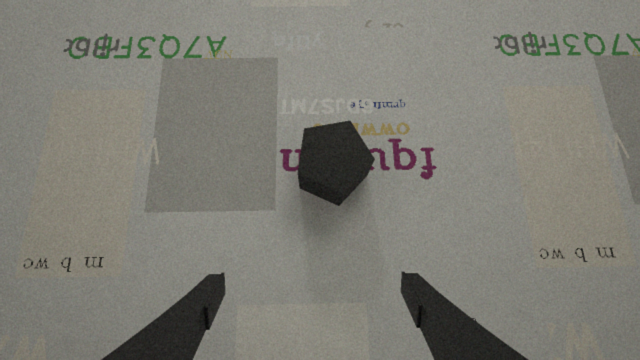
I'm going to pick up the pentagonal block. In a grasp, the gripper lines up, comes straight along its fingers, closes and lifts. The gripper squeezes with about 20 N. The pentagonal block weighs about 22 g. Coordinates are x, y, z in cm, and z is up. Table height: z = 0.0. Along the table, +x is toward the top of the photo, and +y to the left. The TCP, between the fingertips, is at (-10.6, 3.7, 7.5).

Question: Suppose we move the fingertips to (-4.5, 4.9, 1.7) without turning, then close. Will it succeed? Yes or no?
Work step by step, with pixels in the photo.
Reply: Open fingertips: (235, 159) and (341, 159)
Their height above the table: 1.7 cm
Way in: a finger hits the pentagonal block at (344, 170).
Answer: No

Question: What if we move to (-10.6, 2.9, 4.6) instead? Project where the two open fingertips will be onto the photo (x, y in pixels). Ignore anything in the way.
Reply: (264, 284) and (404, 283)

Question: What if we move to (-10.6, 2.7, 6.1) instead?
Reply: (263, 284) and (419, 282)

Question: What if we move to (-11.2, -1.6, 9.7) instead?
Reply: (421, 308) and (639, 307)
